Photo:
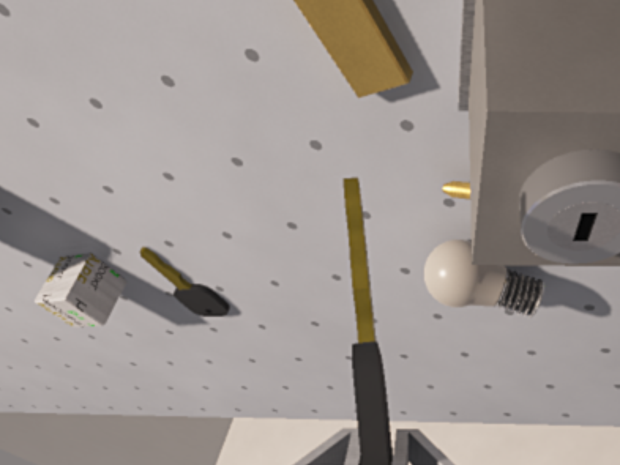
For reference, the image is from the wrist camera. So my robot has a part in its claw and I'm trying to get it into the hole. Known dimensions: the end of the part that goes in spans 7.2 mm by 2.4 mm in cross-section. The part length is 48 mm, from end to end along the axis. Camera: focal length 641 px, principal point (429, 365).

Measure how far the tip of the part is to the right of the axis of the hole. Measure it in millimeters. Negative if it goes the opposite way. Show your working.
Tip at (351, 181), hole at (584, 227)
Gap along the axis ≈ 4.1 mm
Pushed straight in, it lands at (353, 161)
Its miss has a component of 229.2 px to the left
Scale that way ≈ 6.01 px/mm
Offset = 229.2 / 6.01 = 38.1 mm
Answer: -38.1

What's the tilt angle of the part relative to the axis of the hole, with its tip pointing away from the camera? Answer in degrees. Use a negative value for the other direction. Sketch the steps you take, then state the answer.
If it were straight, the part would be seen about 47° from end-on
It's seen about 63° from end-on
Its back end leans 63 - 47 = 16° further from the camera, so its tip points nearer to the camera
Answer: -16

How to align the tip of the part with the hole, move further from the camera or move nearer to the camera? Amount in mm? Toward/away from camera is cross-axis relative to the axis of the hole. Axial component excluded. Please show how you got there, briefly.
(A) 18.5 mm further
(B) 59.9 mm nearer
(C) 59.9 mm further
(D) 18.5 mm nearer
Tip at (351, 181), hole at (584, 227)
Gap along the axis ≈ 4.1 mm
Pushed straight in, it lands at (353, 161)
Its miss has a component of 76.4 px nearer to the camera
Scale that way ≈ 4.13 px/mm
Offset = 76.4 / 4.13 = 18.5 mm
Answer: A

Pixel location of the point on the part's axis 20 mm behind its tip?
(363, 305)

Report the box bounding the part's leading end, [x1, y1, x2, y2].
[342, 176, 359, 185]

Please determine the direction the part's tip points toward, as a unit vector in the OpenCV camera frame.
[-0.11, -0.98, 0.18]

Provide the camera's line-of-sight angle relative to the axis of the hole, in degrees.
52
